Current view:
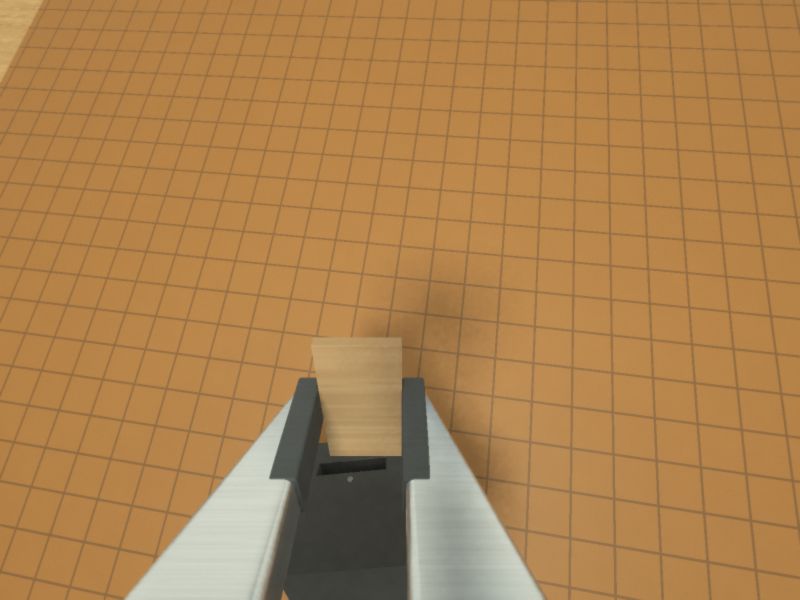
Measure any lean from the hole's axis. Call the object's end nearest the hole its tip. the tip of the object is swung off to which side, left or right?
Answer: left
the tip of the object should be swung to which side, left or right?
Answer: right
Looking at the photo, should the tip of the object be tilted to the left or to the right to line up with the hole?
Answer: To the right.
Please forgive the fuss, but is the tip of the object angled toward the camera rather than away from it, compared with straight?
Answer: No
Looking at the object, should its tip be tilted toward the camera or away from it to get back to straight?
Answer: toward
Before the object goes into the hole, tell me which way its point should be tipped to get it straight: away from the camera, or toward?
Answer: Toward
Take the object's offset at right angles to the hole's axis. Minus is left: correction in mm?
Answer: -6.3 mm
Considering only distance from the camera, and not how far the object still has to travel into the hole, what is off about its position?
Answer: It is too close to the camera
